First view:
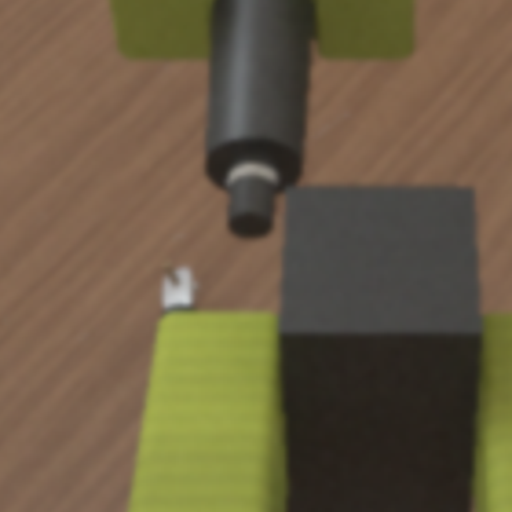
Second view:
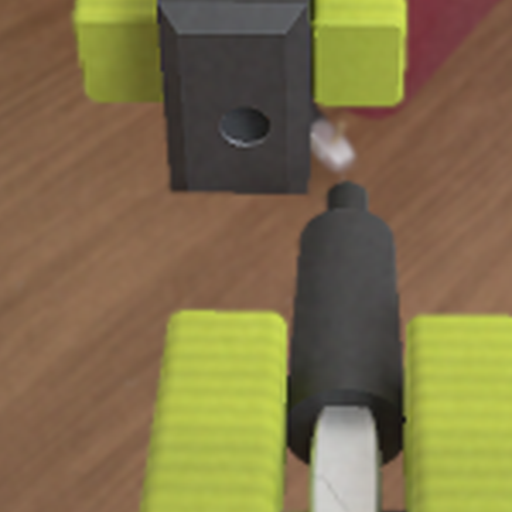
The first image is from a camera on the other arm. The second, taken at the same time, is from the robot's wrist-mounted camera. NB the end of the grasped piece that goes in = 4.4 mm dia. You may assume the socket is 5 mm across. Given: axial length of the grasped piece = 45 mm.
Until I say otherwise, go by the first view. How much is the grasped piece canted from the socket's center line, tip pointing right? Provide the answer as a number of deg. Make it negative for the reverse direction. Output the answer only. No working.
0

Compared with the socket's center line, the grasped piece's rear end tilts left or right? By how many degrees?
0 degrees

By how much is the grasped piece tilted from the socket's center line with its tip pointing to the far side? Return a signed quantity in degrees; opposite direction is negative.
4

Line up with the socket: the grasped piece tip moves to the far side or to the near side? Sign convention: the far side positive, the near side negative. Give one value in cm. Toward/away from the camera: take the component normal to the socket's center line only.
-0.25

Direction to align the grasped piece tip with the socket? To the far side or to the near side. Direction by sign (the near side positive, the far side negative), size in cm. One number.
0.25
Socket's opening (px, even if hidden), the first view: (367, 282)
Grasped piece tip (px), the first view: (250, 226)
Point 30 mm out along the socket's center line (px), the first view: (369, 34)
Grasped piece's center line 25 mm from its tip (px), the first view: (263, 19)
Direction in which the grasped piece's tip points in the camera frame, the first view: [0.00, 0.66, -0.75]
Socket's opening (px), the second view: (245, 127)
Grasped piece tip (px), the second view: (347, 197)
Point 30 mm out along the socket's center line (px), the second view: (225, 366)
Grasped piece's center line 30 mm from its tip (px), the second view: (345, 443)
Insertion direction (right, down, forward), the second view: [0.02, -0.56, 0.83]
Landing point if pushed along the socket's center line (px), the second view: (348, 142)
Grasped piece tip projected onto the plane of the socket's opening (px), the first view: (245, 296)
